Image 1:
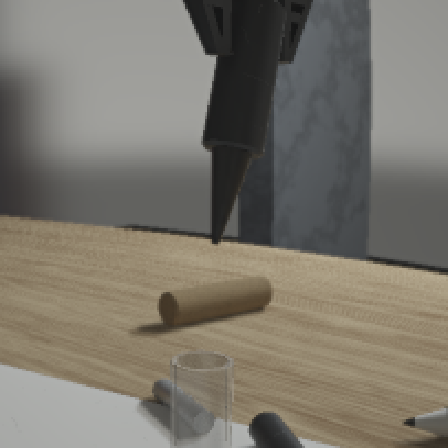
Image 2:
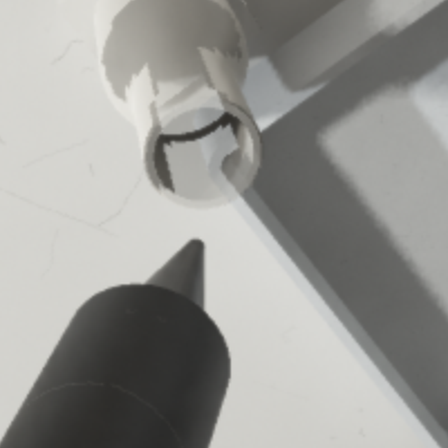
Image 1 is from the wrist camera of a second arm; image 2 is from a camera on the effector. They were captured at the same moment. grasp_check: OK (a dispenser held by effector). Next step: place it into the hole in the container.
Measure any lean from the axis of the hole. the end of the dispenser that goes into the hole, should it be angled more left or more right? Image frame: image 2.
left
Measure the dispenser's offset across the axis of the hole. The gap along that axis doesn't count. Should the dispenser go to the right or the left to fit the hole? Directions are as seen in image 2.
It should go to the right.
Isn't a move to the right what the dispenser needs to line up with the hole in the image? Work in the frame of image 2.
Yes
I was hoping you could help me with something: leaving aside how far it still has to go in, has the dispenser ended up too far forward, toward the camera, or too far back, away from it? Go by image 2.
forward
